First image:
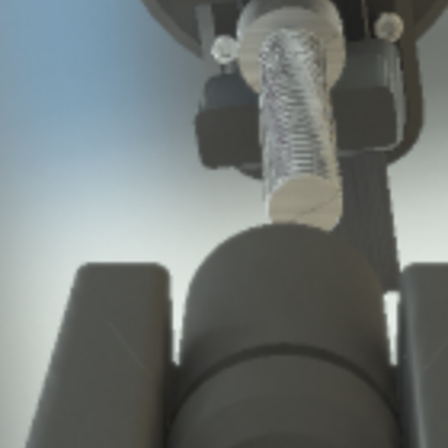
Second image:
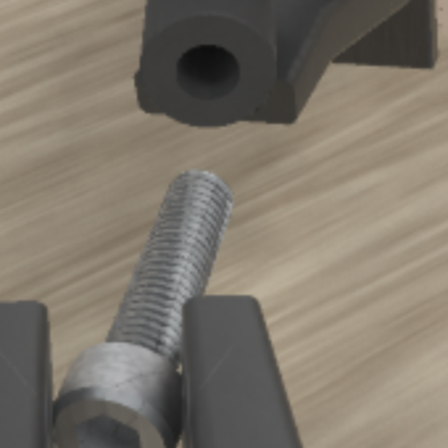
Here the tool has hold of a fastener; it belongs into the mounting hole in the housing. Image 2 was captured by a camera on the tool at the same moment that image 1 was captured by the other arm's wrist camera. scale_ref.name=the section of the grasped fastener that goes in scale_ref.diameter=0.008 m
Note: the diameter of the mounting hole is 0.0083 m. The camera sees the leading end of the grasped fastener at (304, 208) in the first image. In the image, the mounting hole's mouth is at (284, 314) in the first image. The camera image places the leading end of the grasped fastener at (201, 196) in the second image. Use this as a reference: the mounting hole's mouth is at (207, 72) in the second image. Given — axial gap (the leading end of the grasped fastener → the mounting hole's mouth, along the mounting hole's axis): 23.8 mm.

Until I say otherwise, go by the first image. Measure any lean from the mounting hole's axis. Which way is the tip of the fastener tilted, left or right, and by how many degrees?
Right, 2 degrees
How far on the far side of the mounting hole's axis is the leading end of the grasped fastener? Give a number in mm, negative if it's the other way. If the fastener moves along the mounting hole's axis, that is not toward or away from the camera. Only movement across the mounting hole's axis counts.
-0.5
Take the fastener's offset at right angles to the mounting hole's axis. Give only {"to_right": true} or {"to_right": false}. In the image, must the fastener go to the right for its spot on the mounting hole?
{"to_right": false}
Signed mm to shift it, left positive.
1.9 mm
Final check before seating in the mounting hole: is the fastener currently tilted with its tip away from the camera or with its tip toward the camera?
It is tilted with its tip 11° away from the camera.
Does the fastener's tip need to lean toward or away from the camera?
It needs to lean toward the camera.
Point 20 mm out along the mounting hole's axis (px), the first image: (284, 228)
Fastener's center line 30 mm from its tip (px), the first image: (292, 67)
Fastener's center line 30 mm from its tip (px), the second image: (135, 370)
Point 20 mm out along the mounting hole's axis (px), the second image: (204, 163)
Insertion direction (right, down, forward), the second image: [0.08, -0.58, 0.81]
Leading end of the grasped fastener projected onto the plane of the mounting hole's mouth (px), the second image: (205, 85)
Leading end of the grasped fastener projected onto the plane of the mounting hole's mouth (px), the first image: (307, 308)
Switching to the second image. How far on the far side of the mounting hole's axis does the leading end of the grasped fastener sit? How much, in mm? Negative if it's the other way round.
2.0
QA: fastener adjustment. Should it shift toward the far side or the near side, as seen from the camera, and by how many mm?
Near side, 2.0 mm
